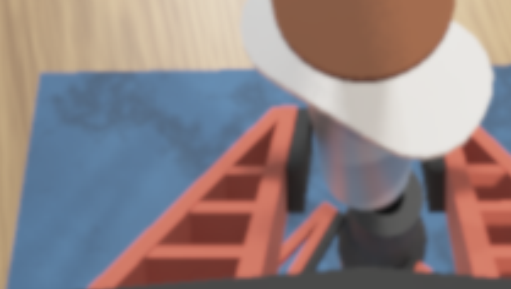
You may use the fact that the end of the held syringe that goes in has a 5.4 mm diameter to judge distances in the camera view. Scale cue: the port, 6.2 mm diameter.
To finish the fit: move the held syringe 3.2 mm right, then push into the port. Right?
Yes. It's already straight, so go ahead.
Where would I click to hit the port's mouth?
(385, 196)
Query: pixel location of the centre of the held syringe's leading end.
(366, 195)
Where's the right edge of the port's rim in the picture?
(404, 196)
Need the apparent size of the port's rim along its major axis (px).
38 px
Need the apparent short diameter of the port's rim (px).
37 px
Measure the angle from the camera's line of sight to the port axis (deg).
11°
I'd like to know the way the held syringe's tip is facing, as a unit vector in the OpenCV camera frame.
[0.03, 0.43, 0.90]
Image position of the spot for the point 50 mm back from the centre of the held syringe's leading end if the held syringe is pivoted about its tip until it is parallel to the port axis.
(365, 112)
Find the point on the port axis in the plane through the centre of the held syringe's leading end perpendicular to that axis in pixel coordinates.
(385, 196)
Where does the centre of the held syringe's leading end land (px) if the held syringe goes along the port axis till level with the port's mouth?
(366, 196)
